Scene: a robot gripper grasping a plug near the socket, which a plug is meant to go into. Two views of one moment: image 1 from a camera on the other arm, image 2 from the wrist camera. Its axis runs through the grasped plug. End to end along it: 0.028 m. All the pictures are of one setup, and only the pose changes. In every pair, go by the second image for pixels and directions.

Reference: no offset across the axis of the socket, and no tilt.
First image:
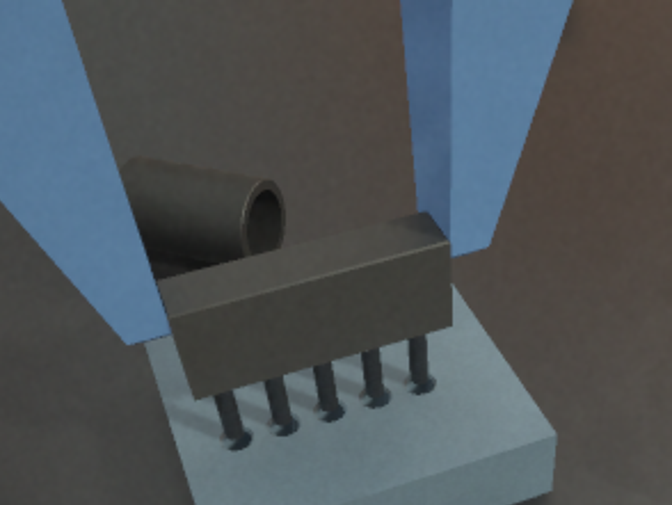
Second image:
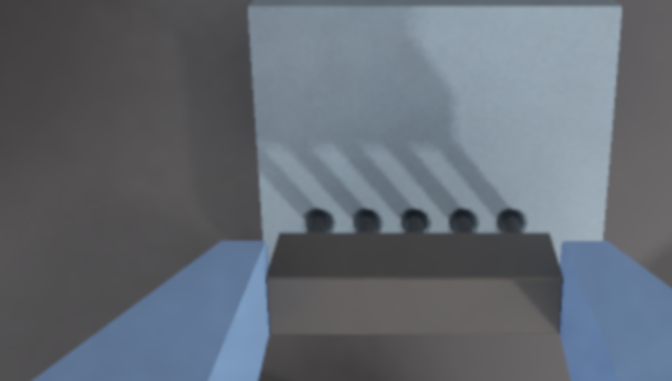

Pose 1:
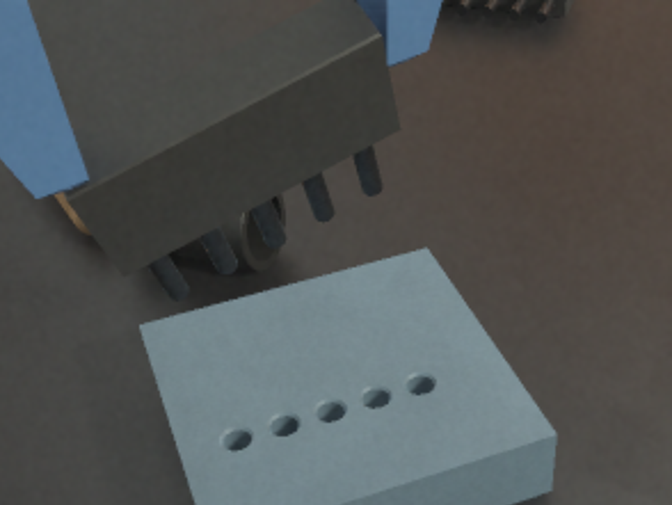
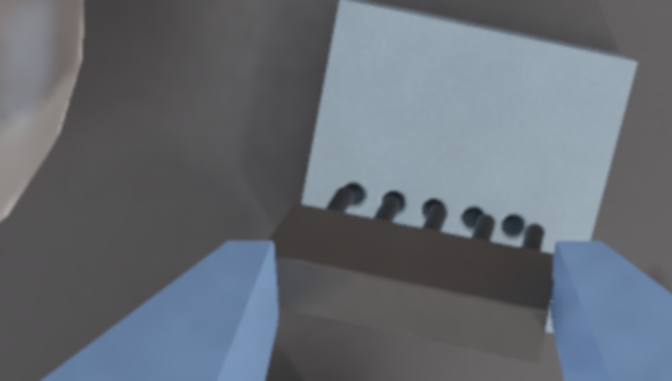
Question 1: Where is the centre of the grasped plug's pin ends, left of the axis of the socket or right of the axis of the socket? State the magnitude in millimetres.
0.6 mm left
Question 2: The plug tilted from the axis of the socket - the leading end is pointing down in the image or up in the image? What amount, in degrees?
14° up
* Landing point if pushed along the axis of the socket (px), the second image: (430, 173)

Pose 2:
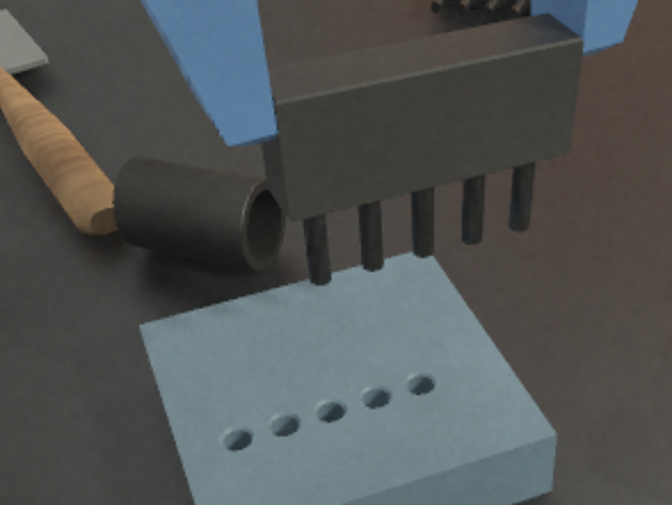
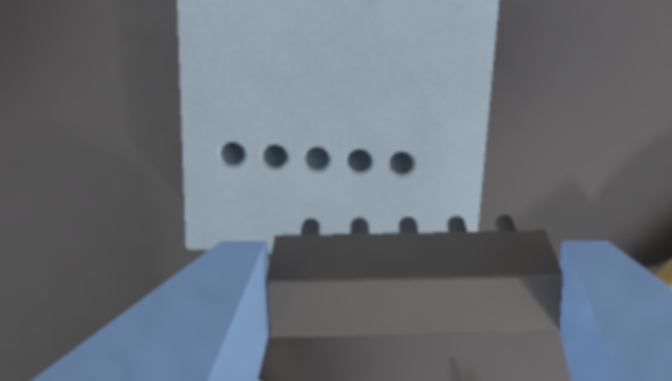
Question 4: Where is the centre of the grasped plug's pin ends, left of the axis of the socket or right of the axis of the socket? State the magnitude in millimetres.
17.5 mm right
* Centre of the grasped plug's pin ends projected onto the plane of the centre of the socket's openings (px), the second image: (408, 169)

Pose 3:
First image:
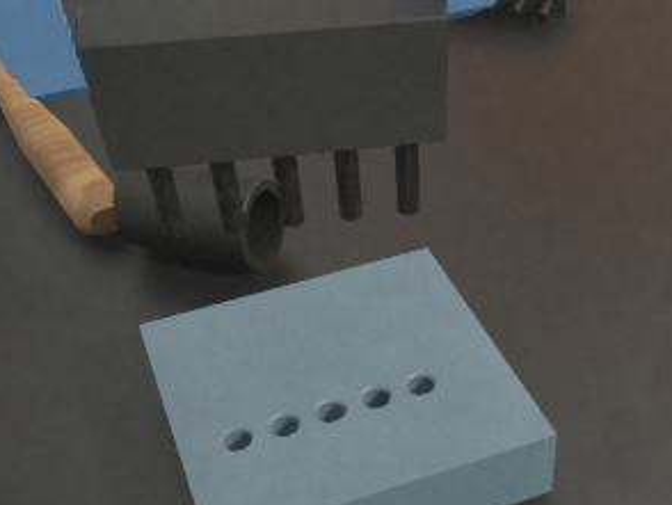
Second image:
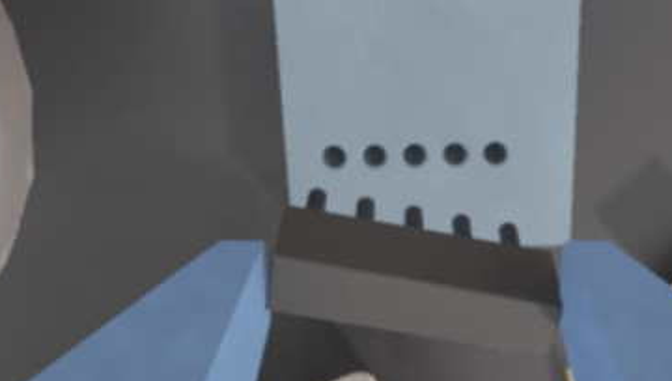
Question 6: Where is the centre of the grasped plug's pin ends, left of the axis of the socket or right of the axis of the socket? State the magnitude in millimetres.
0.1 mm left
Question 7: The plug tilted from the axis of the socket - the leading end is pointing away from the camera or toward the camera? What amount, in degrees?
5° toward
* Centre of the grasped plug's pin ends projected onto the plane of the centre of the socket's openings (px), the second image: (413, 145)
